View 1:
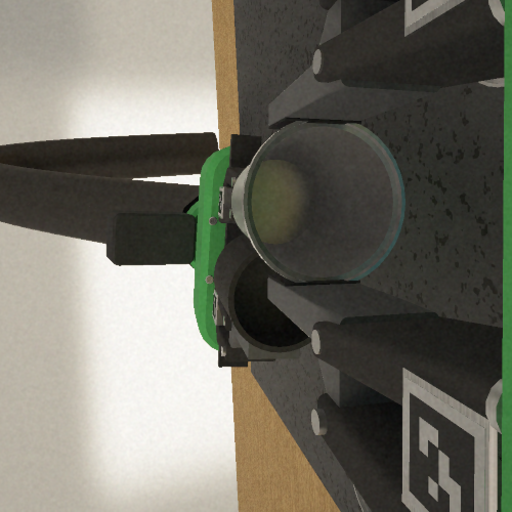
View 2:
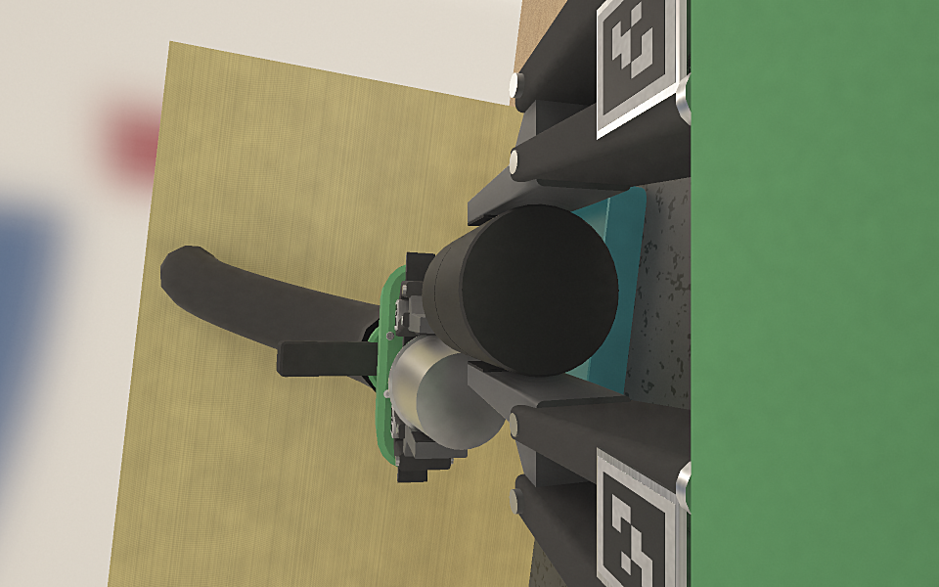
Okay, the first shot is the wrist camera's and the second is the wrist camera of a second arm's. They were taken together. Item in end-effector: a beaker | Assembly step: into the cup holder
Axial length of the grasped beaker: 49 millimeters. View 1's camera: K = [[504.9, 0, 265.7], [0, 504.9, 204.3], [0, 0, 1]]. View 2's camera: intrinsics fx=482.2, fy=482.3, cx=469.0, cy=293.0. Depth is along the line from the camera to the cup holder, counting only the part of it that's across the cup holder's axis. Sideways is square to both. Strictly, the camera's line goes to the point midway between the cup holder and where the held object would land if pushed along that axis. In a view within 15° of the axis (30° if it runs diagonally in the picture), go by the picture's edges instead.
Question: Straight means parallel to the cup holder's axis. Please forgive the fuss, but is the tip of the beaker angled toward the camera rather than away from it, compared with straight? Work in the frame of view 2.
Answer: Yes

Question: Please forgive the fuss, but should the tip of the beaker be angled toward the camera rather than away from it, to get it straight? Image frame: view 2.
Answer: No

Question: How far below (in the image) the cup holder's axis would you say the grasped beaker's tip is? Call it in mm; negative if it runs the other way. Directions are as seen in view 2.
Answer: 34.5

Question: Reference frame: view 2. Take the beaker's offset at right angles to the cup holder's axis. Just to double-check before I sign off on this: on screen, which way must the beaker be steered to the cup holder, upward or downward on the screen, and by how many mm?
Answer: Upward, 34.5 mm
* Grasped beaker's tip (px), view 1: x=275, y=201
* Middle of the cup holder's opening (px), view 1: x=282, y=298
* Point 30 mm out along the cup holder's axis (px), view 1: x=306, y=319
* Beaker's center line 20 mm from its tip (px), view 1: x=292, y=201
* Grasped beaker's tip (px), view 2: x=463, y=401
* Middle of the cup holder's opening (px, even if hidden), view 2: x=482, y=295
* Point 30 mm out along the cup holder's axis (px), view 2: x=459, y=297
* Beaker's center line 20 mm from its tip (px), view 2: x=452, y=392
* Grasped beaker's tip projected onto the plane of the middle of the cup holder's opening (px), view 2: x=466, y=402
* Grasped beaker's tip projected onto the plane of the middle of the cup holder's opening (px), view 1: x=273, y=201
